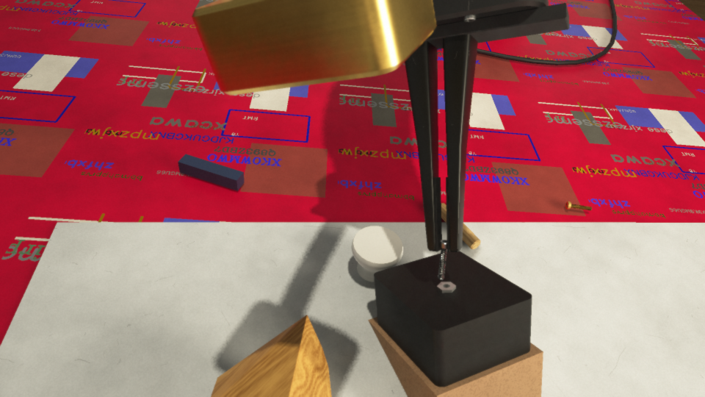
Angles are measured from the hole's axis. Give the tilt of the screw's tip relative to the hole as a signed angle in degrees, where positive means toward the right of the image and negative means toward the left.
-7°
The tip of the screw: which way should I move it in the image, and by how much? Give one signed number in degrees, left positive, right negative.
-7°
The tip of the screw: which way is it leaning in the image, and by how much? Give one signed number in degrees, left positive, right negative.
7°
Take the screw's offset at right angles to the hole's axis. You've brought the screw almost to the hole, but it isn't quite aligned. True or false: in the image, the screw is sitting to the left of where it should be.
True
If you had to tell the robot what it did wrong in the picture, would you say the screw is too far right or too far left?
I'd say it's too far left.
